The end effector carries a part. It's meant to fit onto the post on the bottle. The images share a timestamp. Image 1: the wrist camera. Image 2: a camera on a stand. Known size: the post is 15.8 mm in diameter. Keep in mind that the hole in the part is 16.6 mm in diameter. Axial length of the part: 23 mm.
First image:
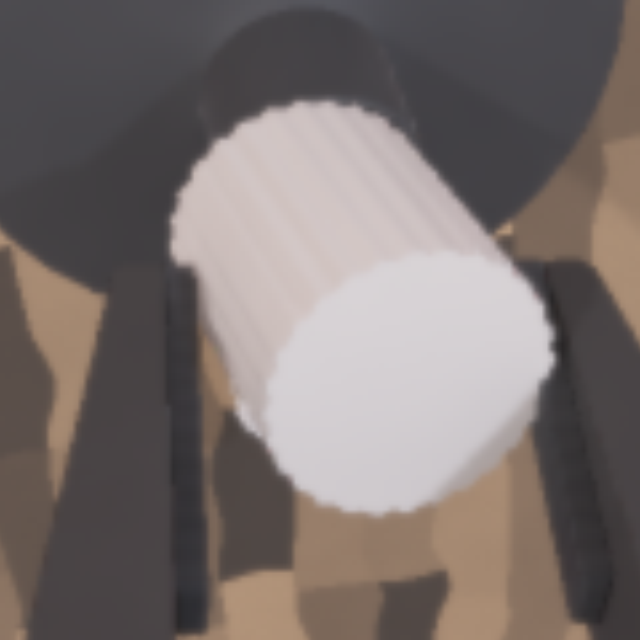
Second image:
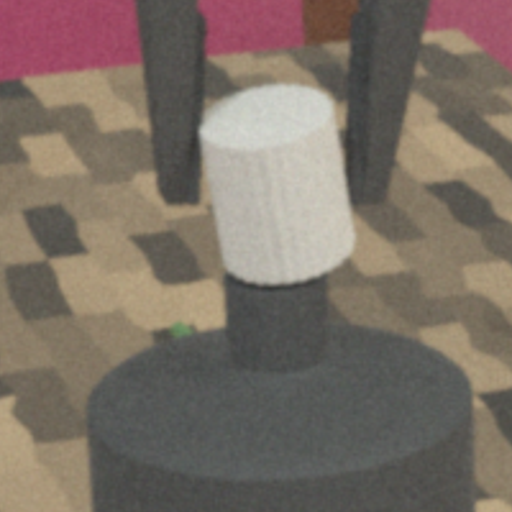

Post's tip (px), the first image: (325, 187)
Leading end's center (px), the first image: (300, 225)
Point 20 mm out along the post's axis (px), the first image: (378, 358)
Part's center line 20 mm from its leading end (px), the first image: (395, 364)
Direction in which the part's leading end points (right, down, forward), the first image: [-0.32, -0.50, 0.80]
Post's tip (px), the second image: (275, 273)
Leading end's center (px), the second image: (289, 249)
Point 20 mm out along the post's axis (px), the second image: (269, 147)
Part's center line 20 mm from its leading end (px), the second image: (268, 133)
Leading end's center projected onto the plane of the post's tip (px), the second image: (289, 269)
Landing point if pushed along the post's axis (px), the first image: (293, 199)
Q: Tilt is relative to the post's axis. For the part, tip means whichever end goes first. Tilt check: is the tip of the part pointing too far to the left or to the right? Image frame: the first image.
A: left
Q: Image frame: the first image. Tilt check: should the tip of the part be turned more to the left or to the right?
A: right
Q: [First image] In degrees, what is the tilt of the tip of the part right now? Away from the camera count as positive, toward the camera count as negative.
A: +6°
